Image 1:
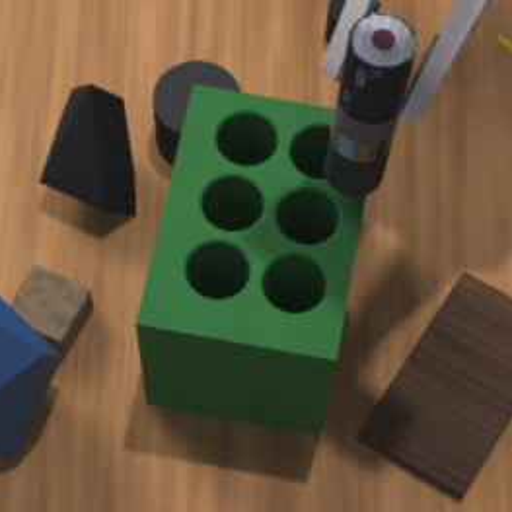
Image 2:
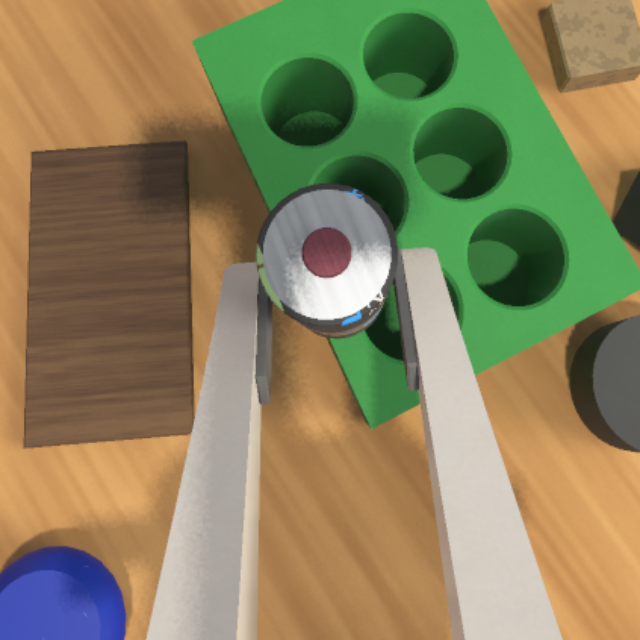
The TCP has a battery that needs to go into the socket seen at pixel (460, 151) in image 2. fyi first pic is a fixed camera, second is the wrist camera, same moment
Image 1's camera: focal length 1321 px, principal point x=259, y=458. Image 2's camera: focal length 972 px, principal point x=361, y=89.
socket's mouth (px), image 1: x=232, y=202
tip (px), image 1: x=353, y=171
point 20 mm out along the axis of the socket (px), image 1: x=233, y=171
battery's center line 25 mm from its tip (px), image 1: x=363, y=129
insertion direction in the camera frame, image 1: [-0.03, 0.34, 0.94]
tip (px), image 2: x=337, y=288
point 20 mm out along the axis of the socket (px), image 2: x=471, y=128
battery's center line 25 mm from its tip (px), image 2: x=334, y=278
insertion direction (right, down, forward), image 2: [-0.01, 0.31, 0.95]
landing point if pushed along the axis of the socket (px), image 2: x=337, y=292
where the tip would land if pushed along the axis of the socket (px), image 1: x=351, y=182
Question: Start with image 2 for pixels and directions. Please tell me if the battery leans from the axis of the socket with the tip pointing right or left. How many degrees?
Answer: 1° right
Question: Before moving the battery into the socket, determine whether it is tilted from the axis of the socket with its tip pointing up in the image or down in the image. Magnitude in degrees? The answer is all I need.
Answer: 2° up
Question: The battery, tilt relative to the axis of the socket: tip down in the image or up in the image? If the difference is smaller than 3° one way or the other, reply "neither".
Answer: neither
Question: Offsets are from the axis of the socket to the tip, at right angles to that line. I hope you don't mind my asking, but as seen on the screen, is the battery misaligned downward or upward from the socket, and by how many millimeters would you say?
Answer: Downward, 32.3 mm
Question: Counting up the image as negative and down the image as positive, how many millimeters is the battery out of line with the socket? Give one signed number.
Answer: +32.3 mm
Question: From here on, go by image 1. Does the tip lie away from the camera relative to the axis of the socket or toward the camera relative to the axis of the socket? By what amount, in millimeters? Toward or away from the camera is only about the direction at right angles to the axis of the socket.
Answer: 12.8 mm away
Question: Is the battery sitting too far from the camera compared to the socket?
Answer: Yes
